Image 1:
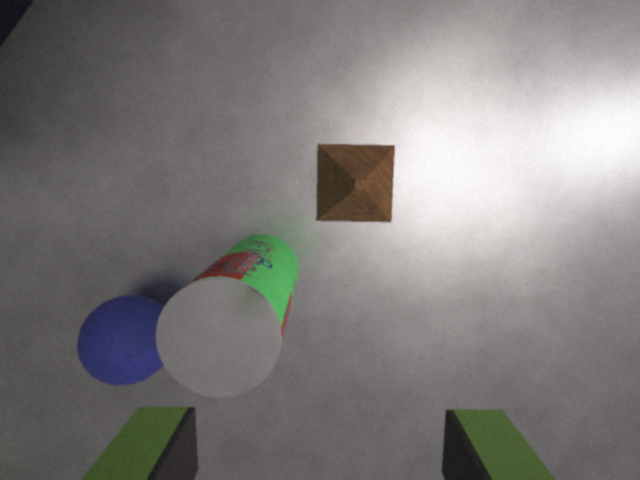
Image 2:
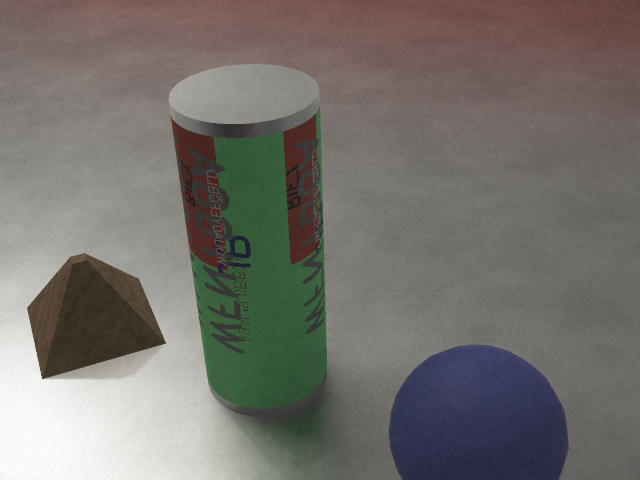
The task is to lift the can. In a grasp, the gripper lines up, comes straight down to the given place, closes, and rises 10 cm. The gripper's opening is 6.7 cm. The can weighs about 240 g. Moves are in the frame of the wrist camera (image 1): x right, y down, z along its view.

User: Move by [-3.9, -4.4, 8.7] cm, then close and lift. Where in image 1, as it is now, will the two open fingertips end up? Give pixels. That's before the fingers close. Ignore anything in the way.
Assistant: [173, 259] and [308, 260]

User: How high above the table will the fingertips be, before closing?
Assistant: 10.2 cm

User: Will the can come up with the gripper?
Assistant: No
